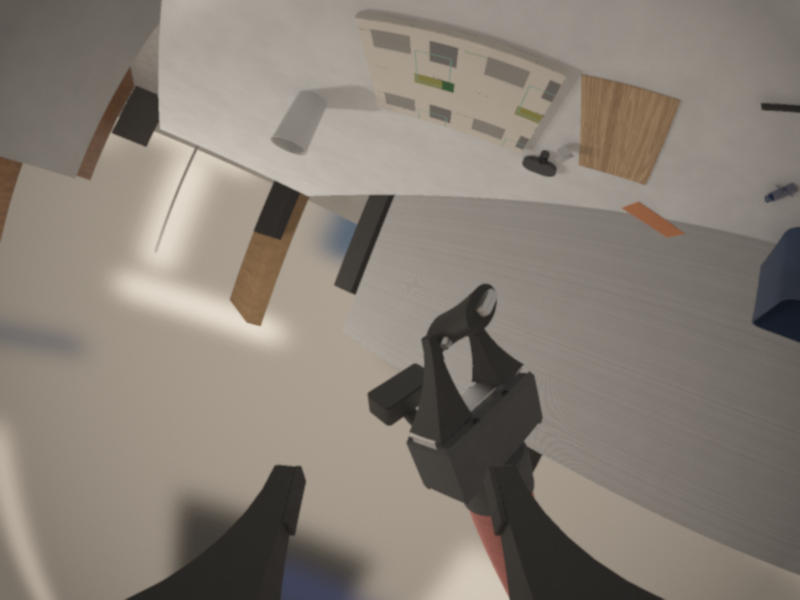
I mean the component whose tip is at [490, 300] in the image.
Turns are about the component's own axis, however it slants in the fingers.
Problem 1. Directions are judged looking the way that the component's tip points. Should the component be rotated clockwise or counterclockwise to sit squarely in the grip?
counterclockwise
